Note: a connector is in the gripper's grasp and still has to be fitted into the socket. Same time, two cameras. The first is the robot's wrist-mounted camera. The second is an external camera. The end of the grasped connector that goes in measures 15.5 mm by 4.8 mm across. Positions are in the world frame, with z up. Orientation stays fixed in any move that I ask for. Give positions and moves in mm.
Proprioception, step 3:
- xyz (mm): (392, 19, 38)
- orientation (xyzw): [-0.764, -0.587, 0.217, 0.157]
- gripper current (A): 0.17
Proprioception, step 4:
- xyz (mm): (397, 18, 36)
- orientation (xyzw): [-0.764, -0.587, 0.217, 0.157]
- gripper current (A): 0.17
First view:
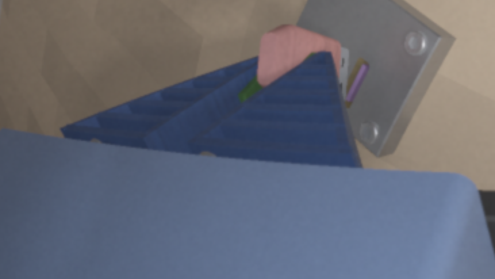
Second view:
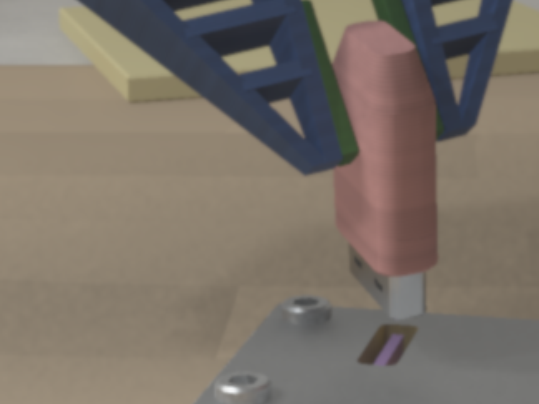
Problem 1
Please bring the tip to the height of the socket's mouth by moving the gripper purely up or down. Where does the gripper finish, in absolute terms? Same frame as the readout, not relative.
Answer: (397, 18, 28)
